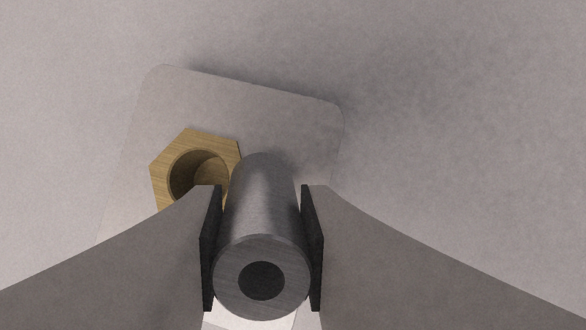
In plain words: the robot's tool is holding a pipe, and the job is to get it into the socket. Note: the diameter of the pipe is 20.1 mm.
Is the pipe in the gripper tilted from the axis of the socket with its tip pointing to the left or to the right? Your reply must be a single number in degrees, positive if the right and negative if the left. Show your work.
Tip at (261, 181)
50 mm back along its center line: (261, 279)
If it were straight, that would be at (225, 173)
The difference has a component of 32.3 px to the right
At about 5.11 px/mm, that's 32.3 / 5.11 = 6.3 mm
Its tail end leans asin(6.3 / 50) = 7° that way, so its tip points to the left
=> -7

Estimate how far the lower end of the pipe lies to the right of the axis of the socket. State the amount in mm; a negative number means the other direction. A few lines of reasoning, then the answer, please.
Tip at (261, 181), socket at (197, 179)
Gap along the axis ≈ 5.5 mm
Pushed straight in, it lands at (263, 182)
Its miss has a component of 66.0 px to the right
Scale that way ≈ 2.86 px/mm
Offset = 66.0 / 2.86 = 23.1 mm
=> +23.1

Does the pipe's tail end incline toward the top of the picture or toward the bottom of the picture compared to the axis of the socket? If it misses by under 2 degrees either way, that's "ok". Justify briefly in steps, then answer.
Tip at (261, 181)
50 mm back along its center line: (261, 279)
If it were straight, that would be at (225, 173)
The difference has a component of 107.6 px toward the bottom of the picture
At about 5.28 px/mm, that's 107.6 / 5.28 = 20.4 mm
Its tail end leans asin(20.4 / 50) = 24° that way, so its tip points toward the top of the picture
=> down

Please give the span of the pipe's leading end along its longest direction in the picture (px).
62 px

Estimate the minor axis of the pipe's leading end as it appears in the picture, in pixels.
57 px

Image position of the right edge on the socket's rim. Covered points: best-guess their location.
(227, 179)

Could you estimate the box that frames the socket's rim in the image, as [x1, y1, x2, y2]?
[168, 149, 227, 210]

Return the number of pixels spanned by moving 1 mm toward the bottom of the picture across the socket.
2.9

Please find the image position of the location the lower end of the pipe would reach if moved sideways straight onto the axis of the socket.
(192, 178)

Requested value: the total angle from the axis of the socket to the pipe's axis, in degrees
25 degrees
